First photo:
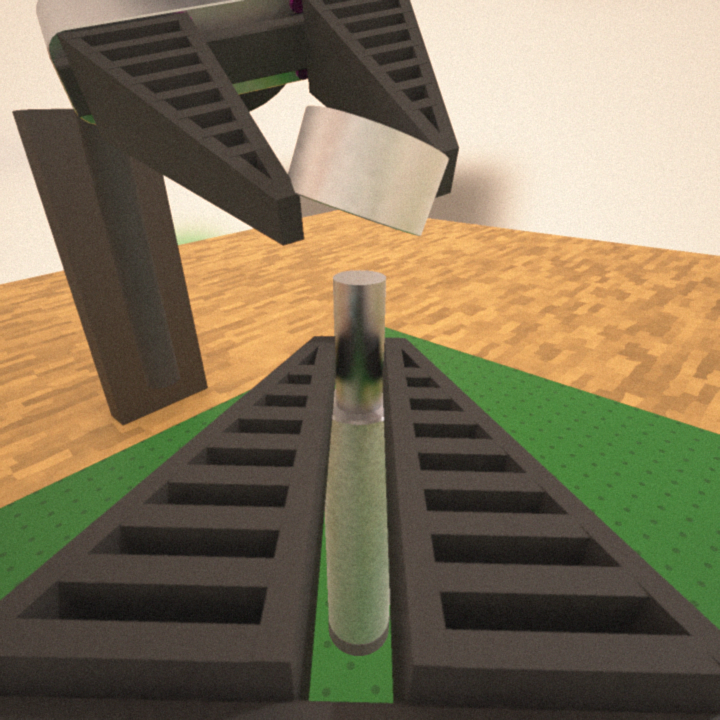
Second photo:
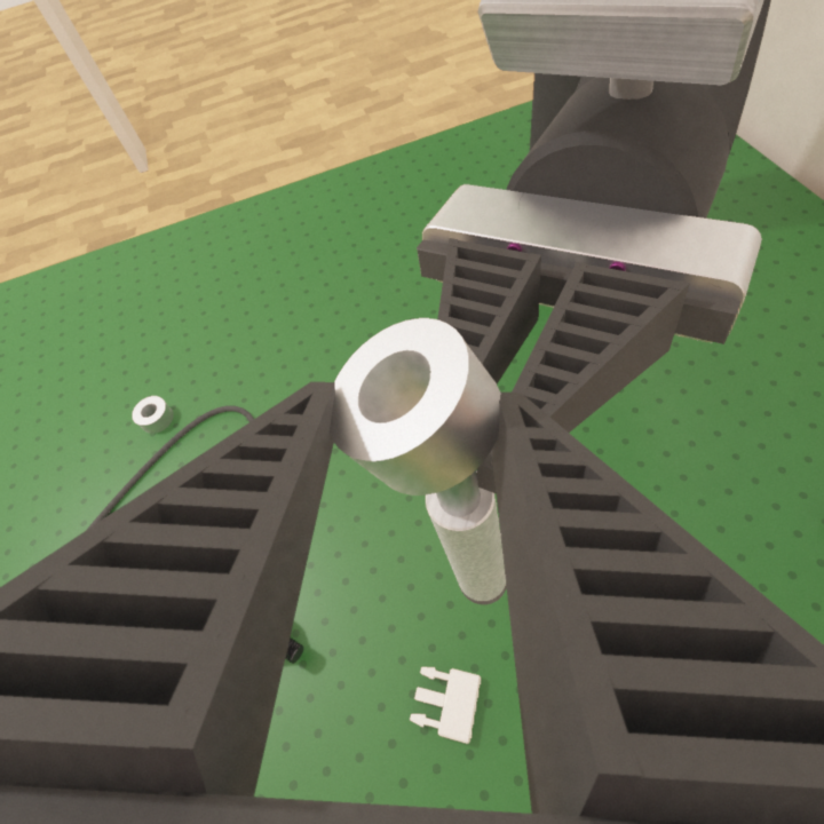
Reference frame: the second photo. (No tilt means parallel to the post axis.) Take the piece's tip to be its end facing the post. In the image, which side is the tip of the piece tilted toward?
Right
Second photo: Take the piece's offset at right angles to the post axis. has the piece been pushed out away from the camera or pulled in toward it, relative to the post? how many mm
pulled in toward the camera, 4 mm
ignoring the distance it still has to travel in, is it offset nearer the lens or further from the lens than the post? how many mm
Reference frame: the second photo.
nearer the lens, 4 mm
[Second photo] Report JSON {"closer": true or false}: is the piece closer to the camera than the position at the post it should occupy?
{"closer": true}
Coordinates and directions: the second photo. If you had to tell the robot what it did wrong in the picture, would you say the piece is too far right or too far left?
I'd say it's too far left.
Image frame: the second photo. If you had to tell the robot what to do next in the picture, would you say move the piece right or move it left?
I'd say move it right.
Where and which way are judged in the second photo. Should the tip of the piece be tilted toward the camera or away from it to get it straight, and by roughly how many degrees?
Away from the camera, 7°
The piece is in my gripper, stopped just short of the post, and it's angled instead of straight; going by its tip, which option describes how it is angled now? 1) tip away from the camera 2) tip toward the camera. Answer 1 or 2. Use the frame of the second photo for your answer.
2
